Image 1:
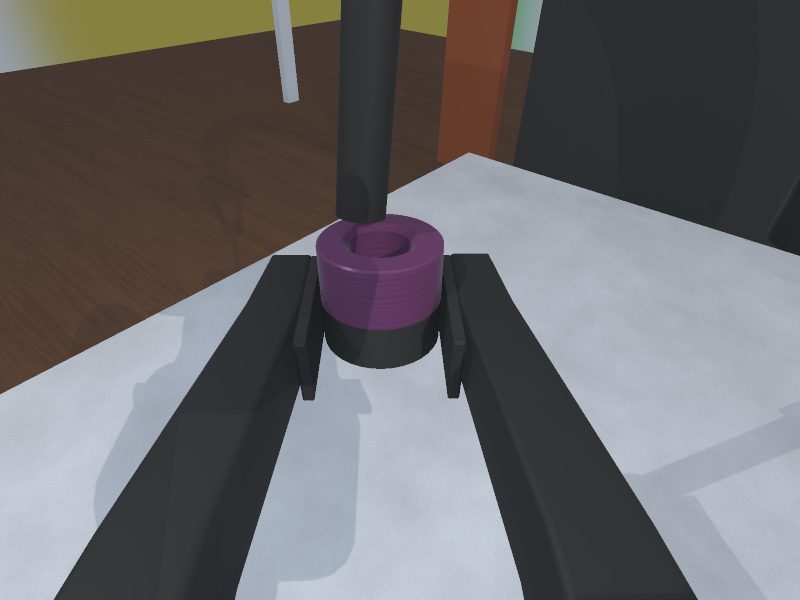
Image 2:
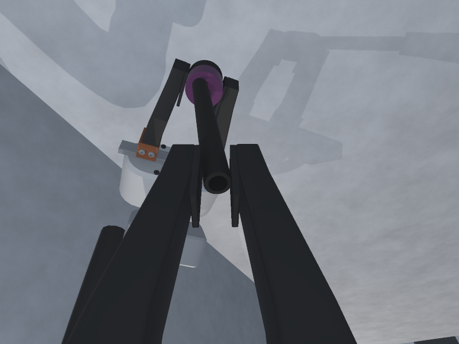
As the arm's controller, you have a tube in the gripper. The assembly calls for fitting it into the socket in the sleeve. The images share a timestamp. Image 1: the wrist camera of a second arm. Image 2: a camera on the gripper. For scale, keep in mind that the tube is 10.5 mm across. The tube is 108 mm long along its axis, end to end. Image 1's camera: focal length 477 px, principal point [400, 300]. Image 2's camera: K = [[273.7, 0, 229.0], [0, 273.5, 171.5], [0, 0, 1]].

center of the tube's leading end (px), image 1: [360, 215]
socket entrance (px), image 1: [380, 239]
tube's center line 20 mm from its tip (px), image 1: [366, 113]
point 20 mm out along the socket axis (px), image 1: [378, 141]
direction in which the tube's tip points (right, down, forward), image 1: [-0.09, 0.88, 0.47]
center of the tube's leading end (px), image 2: [199, 85]
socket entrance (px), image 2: [204, 90]
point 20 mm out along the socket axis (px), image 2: [202, 103]
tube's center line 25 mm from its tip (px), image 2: [202, 99]
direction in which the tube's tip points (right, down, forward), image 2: [-0.15, -0.58, 0.80]
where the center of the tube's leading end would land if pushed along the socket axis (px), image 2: [200, 83]
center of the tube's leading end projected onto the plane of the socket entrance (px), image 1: [361, 230]

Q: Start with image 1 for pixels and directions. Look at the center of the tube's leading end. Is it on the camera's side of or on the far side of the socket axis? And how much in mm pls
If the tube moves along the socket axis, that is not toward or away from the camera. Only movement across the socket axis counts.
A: 4 mm to the far side

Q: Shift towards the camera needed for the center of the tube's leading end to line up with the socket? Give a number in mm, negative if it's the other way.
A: 4

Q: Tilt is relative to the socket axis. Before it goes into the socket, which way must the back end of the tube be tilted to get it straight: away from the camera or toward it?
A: The back end must be tilted 6° toward the camera.

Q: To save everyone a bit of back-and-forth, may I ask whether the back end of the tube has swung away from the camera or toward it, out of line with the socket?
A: Away

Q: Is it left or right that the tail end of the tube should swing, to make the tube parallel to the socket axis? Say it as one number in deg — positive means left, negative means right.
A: 5

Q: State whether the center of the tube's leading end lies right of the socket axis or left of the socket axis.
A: left
